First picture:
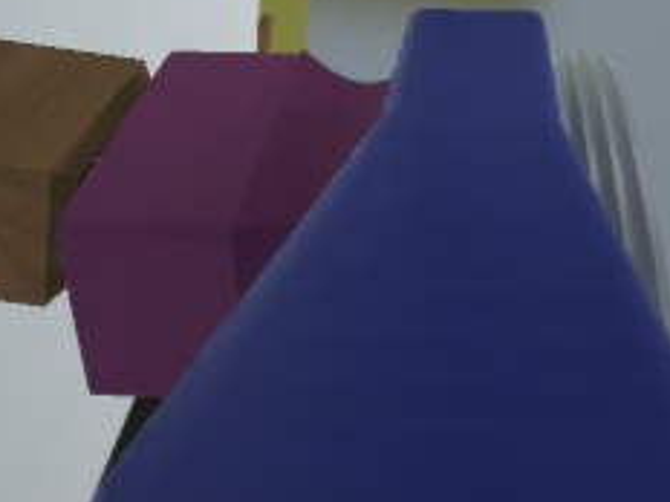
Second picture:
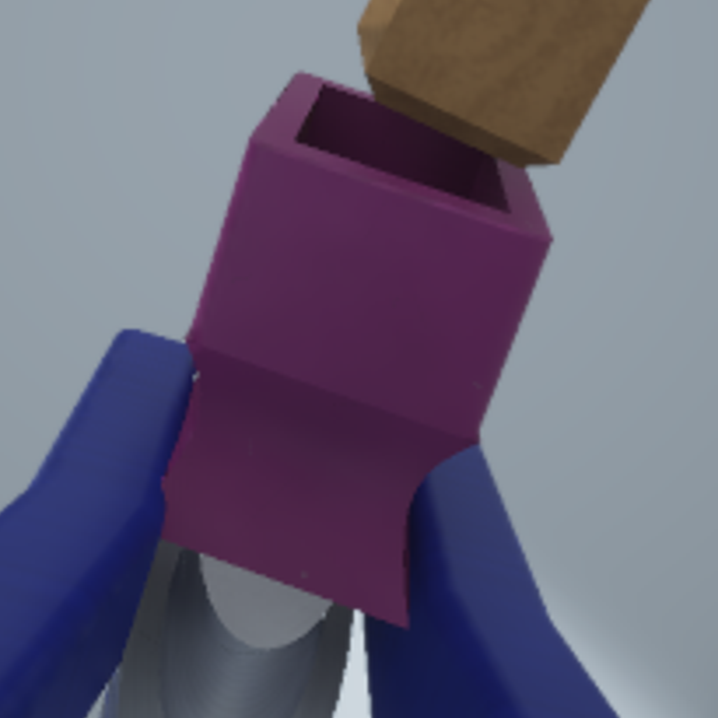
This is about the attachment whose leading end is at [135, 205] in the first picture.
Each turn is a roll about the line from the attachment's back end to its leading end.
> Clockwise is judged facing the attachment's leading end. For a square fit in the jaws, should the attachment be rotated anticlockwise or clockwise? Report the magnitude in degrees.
7° anticlockwise
